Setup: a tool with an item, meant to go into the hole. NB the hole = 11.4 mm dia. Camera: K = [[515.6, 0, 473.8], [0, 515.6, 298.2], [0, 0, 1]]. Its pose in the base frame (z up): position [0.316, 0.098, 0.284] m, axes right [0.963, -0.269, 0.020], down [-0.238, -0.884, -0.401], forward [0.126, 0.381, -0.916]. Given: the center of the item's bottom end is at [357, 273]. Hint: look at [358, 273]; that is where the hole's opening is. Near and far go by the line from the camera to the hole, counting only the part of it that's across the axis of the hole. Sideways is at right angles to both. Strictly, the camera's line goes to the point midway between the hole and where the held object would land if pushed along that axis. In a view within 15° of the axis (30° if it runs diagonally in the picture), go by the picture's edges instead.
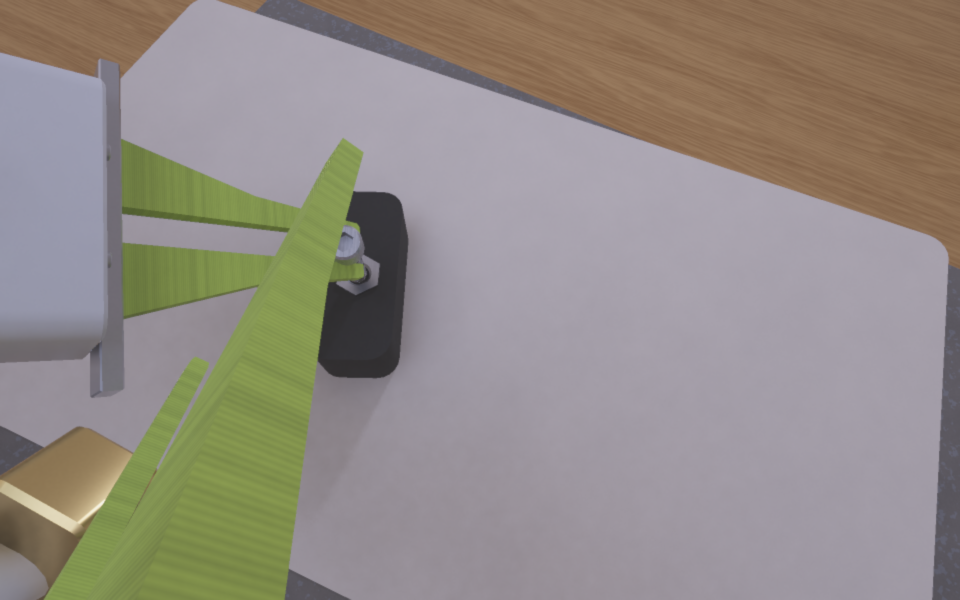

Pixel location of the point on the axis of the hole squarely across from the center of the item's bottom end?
[356, 270]
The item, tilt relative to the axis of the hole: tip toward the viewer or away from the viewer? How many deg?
away, 13°
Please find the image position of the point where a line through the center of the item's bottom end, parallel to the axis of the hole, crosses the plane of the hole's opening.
[358, 276]
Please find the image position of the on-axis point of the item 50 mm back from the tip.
[344, 245]
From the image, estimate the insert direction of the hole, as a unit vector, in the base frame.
[0.00, 0.00, -1.00]
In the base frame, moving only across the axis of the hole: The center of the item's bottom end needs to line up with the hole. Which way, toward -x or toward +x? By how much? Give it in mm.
+x, 0.2 mm
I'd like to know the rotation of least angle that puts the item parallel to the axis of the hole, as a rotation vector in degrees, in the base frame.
[-13, -2, 0]
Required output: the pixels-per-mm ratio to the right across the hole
1.9
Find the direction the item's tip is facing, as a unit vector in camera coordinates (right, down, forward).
[-0.12, 0.20, 0.97]
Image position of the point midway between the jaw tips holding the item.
[359, 252]
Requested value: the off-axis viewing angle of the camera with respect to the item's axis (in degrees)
15°
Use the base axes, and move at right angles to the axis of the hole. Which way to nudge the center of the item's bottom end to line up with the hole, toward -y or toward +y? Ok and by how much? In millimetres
+y, 1.9 mm
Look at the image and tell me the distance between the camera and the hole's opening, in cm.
28.1 cm
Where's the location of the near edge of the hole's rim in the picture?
[361, 282]
